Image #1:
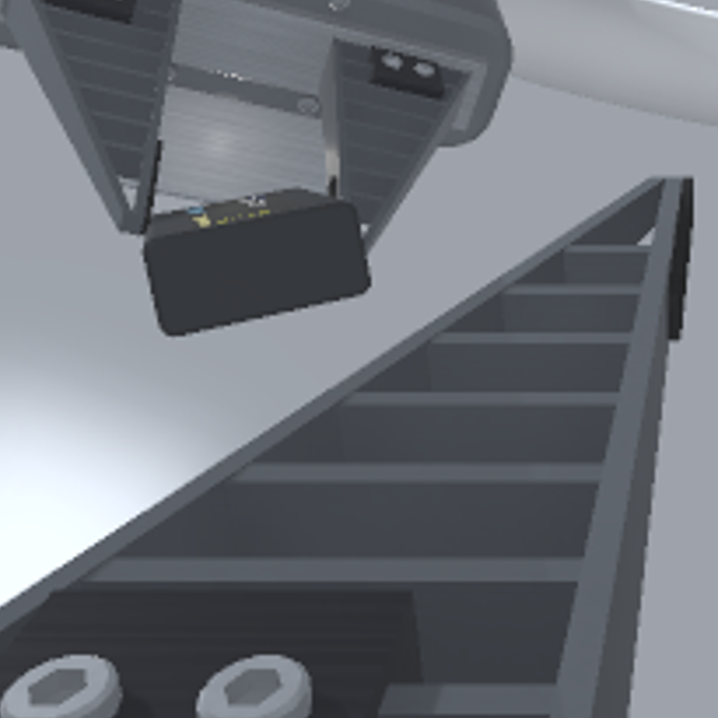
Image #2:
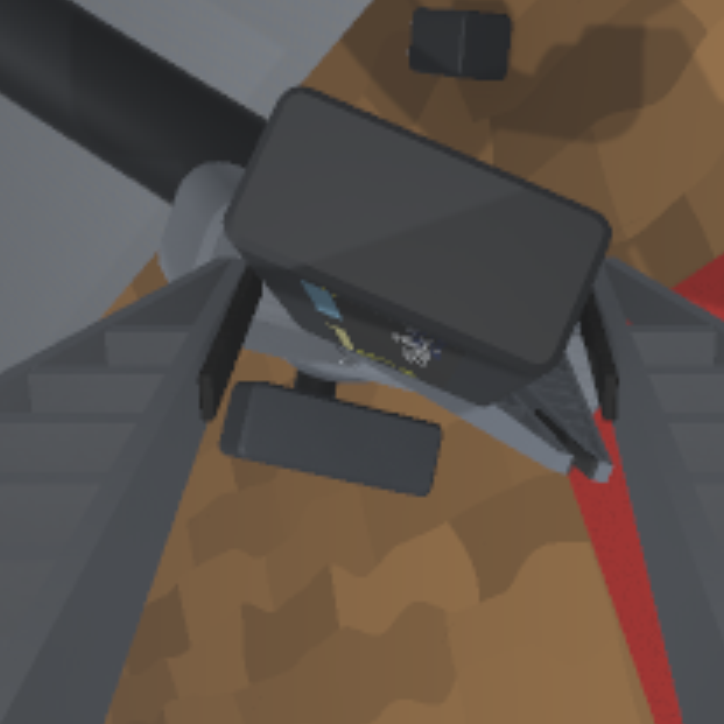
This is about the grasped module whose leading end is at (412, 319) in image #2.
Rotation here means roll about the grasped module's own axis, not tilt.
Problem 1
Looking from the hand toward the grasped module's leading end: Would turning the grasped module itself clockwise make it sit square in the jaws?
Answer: no

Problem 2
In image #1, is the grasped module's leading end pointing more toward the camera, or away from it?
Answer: toward

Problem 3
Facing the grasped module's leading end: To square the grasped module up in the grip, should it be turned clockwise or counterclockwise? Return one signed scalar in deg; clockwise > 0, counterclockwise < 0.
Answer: 23

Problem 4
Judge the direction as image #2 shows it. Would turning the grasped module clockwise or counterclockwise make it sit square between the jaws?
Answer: counterclockwise
